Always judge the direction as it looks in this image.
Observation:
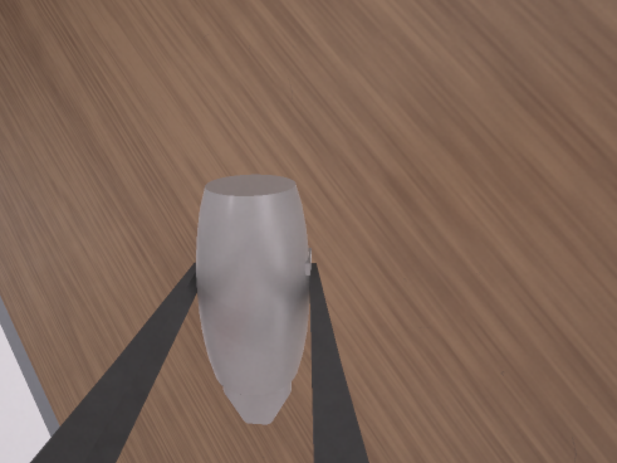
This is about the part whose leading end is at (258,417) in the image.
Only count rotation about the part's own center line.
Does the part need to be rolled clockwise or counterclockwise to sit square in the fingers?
Counterclockwise
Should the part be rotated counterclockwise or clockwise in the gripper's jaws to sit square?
Counterclockwise
